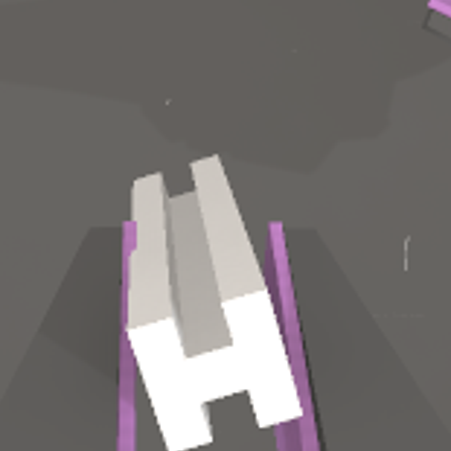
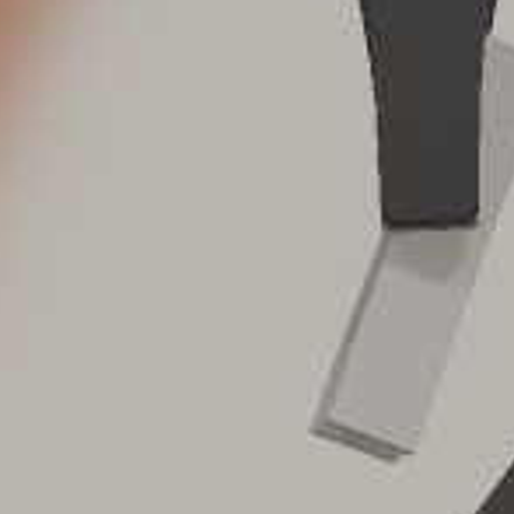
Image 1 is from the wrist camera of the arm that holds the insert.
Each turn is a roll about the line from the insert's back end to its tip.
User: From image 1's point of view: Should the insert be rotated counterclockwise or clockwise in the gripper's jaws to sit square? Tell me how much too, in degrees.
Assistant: Clockwise, 18°
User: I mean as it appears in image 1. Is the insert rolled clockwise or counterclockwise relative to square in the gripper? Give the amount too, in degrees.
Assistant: Counterclockwise, 18°
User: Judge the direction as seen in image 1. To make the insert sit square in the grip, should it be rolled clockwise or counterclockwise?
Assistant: Clockwise
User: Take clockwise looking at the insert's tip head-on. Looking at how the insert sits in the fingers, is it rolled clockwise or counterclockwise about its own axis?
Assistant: Clockwise
